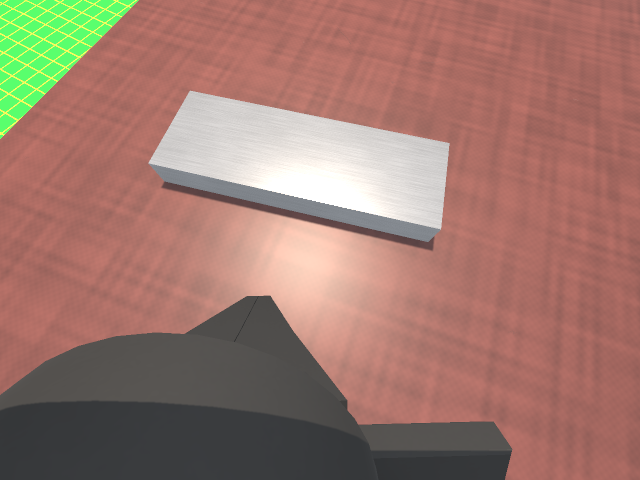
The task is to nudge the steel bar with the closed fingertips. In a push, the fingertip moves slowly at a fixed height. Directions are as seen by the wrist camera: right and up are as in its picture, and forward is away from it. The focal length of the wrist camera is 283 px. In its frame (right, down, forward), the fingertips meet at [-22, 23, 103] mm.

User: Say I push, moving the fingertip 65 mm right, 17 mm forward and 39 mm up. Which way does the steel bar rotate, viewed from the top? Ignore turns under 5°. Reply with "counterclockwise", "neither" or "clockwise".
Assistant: counterclockwise

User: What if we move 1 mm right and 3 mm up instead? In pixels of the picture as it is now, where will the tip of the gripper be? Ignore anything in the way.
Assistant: [262, 293]
